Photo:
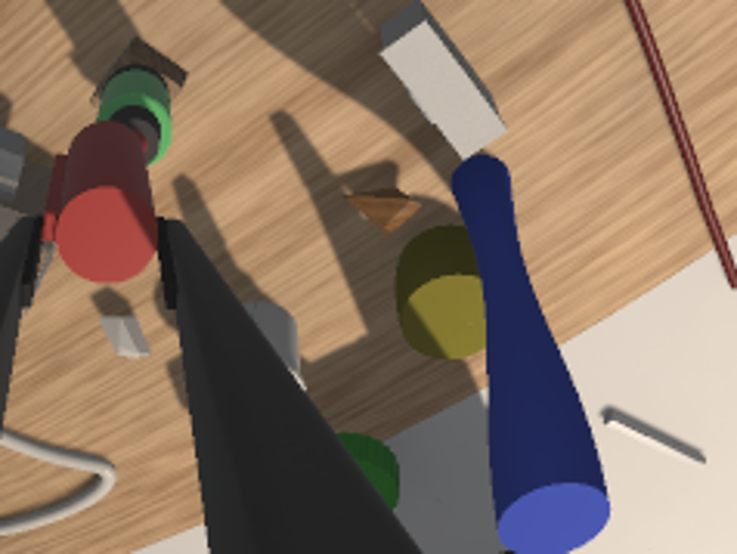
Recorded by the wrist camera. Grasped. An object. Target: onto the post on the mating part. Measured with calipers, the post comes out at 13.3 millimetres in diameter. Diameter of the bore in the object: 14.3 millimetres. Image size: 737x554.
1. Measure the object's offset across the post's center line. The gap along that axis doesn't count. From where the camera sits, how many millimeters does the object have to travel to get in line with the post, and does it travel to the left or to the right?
5.6 mm, to the right
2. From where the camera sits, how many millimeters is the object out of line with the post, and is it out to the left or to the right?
5.6 mm, to the left
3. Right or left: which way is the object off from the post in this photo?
It's off to the left.
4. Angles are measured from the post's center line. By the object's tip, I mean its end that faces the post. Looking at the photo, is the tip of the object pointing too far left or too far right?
It's pointing too far left.
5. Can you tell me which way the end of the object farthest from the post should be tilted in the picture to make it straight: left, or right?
Left
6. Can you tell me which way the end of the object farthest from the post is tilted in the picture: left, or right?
Right
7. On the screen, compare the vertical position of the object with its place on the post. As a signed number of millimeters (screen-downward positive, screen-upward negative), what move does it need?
-1.1 mm
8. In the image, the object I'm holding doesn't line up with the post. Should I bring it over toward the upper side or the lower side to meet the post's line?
upper
